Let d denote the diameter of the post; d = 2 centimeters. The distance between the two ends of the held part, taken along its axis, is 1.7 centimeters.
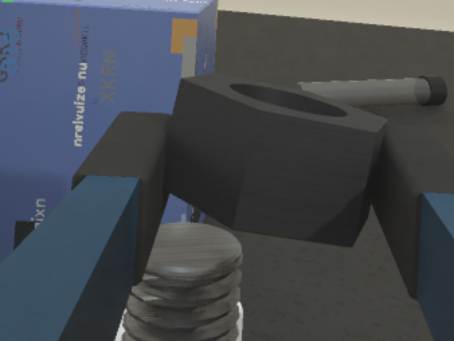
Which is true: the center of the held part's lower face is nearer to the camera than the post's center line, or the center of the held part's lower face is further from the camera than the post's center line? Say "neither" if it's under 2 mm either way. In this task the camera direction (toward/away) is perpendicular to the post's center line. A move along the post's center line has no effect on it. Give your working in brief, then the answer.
Leading end at (265,203), post at (185,243)
Gap along the axis ≈ 9.6 mm
Pushed straight on, it lands at (261,262)
Its miss has a component of 16.1 px nearer to the camera
Scale that way ≈ 2.61 px/mm
Offset = 16.1 / 2.61 = 6.2 mm
Answer: Nearer
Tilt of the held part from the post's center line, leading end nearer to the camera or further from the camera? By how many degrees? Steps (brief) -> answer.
Leading end at (265,203)
10 mm back along its center line: (278,141)
If it were straight, that would be at (268,141)
The difference has a component of 1.4 px further from the camera
At about 1.77 px/mm, that's 1.4 / 1.77 = 0.8 mm
Its top leans asin(0.8 / 10) = 5° that way, so its leading end points nearer to the camera
Answer: 5° nearer
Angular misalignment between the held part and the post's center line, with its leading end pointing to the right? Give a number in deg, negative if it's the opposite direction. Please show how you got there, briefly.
Leading end at (265,203)
10 mm back along its center line: (278,141)
If it were straight, that would be at (268,141)
The difference has a component of 10.5 px to the right
At about 6.07 px/mm, that's 10.5 / 6.07 = 1.7 mm
Its top leans asin(1.7 / 10) = 10° that way, so its leading end points to the left
Answer: -10
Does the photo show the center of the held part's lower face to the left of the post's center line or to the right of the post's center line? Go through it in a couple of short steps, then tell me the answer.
Leading end at (265,203), post at (185,243)
Gap along the axis ≈ 9.6 mm
Pushed straight on, it lands at (261,262)
Its miss has a component of 76.9 px to the right
Scale that way ≈ 5.99 px/mm
Offset = 76.9 / 5.99 = 12.8 mm
Answer: Right
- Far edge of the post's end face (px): (189,222)
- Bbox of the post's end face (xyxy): [132, 222, 238, 267]
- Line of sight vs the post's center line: 67°
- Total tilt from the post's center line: 11°
